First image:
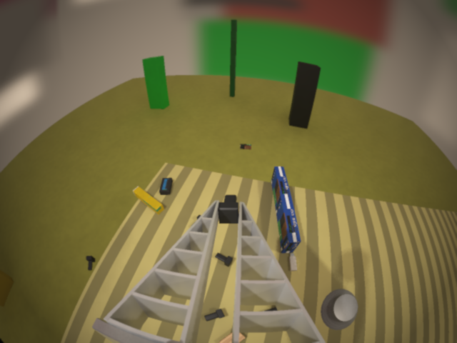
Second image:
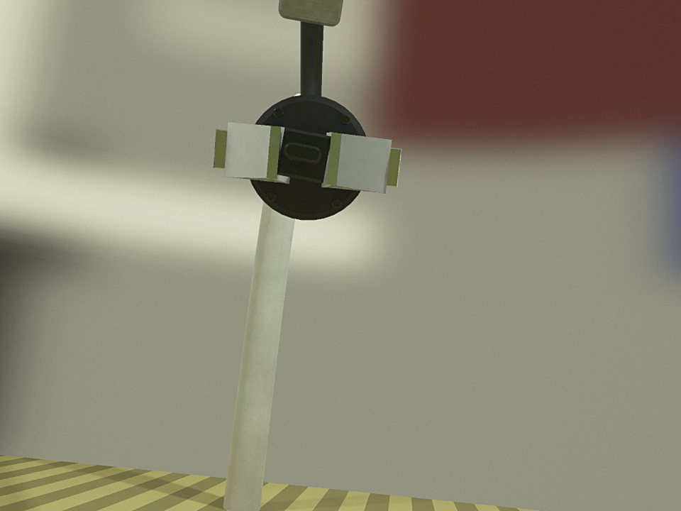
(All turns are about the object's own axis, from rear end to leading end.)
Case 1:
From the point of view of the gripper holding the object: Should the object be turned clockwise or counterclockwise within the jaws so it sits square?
Clockwise
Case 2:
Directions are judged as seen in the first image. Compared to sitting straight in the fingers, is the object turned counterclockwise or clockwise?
Counterclockwise
